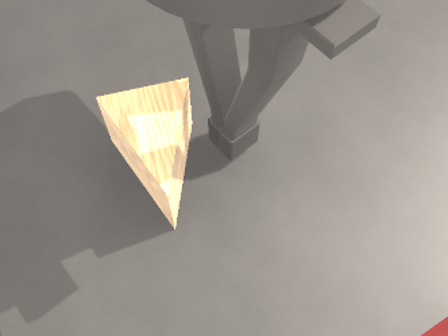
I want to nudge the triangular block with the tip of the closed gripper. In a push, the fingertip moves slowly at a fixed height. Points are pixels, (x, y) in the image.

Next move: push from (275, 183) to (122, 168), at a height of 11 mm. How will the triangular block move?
It slides, and turns clockwise by about 60° (seen from above).

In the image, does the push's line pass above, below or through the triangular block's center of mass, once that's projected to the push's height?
Below it

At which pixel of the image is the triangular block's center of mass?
(155, 142)

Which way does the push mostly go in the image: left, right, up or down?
left
